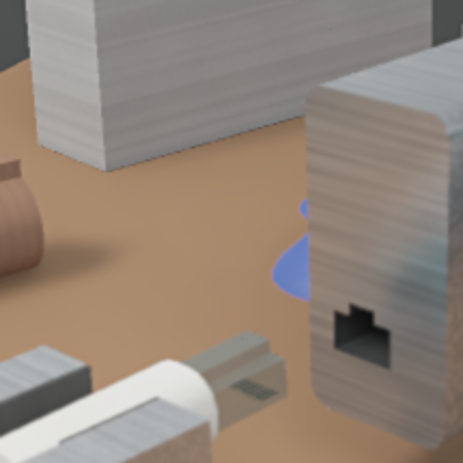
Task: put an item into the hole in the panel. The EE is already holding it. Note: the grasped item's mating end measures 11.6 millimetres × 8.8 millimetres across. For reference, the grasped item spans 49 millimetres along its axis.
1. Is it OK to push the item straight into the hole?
Not yet. Tilt the item's back end 4° closer to the camera, pivoting on its leading end. Move the item 3.0 mm down in the image and 3.7 mm closer to the camera. Then slide it straight in.
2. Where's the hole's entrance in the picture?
(361, 339)
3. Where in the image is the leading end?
(262, 365)
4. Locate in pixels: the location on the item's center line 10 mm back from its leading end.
(214, 389)
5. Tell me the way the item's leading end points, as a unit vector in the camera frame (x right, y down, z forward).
[0.75, -0.36, 0.56]
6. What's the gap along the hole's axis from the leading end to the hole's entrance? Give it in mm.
17.9 mm
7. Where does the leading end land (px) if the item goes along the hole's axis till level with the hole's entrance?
(339, 329)
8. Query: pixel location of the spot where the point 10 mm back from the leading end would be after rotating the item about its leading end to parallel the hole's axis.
(216, 387)
